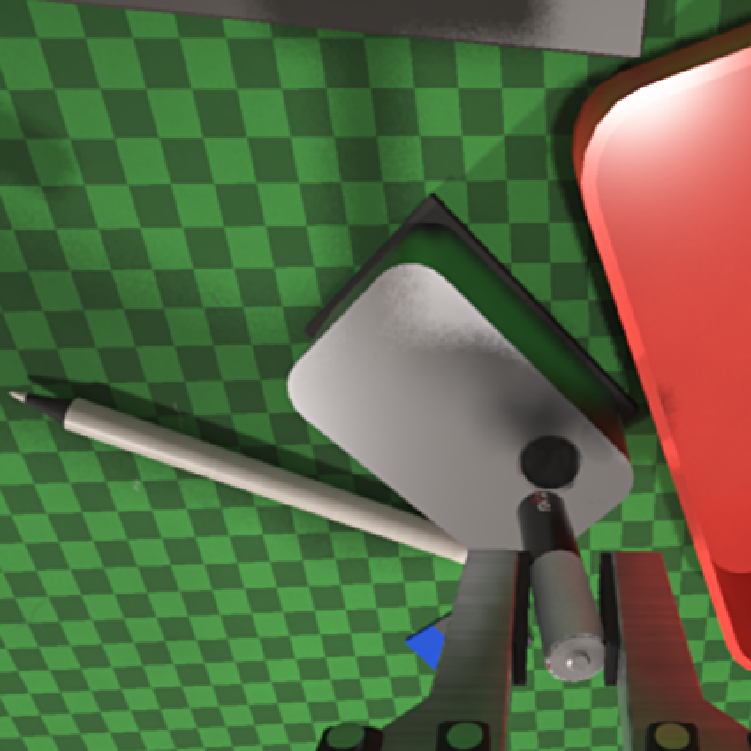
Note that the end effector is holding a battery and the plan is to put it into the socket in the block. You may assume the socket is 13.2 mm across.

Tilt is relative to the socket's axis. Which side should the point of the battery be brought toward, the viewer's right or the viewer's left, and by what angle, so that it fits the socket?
The viewer's right, 7°
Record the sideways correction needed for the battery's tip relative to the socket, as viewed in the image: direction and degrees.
Right, 7°
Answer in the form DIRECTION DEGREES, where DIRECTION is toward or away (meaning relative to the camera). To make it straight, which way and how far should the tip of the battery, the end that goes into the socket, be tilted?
away 2
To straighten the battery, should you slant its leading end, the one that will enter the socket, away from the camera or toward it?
away
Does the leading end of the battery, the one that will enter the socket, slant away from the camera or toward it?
toward
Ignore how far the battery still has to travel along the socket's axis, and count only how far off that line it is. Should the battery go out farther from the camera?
No
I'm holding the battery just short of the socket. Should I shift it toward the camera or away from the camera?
I should shift it toward the camera.
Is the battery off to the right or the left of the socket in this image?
The left
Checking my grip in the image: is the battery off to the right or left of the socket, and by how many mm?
Left, 2.2 mm
